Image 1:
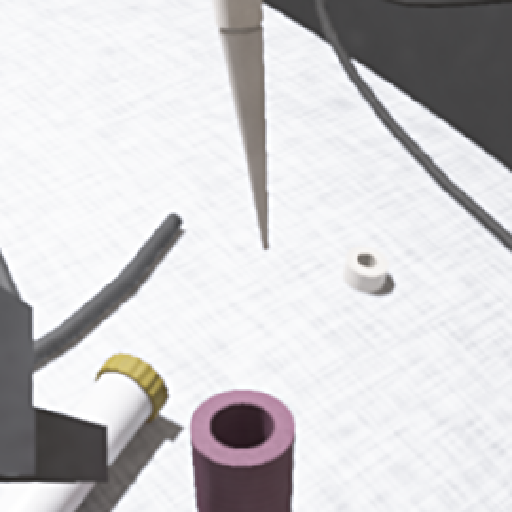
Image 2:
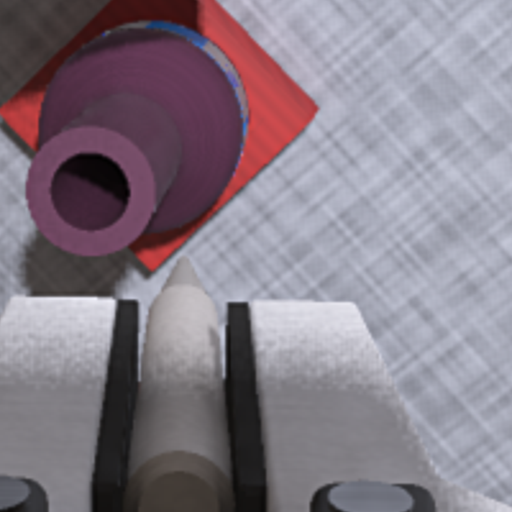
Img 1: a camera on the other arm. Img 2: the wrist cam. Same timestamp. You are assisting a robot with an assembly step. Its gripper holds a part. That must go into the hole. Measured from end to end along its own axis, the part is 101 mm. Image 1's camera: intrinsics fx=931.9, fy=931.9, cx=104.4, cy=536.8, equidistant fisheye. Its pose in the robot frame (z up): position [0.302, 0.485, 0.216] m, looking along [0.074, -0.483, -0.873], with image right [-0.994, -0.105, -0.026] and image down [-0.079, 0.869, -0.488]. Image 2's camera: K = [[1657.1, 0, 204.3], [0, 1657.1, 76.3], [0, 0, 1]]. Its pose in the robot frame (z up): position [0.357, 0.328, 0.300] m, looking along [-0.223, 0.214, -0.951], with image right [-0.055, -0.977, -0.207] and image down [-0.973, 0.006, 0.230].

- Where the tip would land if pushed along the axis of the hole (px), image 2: (200, 220)

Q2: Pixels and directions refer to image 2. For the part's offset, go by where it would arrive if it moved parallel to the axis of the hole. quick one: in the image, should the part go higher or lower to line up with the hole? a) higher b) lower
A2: a
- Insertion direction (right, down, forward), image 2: [0.08, -0.11, 0.99]
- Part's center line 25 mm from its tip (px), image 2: (183, 296)
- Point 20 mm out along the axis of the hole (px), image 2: (66, 219)
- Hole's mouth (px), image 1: (242, 425)
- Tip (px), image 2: (183, 260)

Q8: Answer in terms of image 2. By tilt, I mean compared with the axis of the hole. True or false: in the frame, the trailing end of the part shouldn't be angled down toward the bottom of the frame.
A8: False

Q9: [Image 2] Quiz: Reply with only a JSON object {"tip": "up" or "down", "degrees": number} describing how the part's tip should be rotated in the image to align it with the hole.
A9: {"tip": "up", "degrees": 4}
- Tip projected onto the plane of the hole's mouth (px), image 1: (267, 365)
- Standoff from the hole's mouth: 25 mm
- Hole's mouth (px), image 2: (90, 191)
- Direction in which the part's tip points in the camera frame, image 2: [-0.01, -0.04, 1.00]
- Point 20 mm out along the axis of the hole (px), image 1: (238, 334)
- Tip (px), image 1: (265, 249)

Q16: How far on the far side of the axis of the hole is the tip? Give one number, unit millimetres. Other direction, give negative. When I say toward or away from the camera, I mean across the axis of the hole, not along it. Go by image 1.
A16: 15
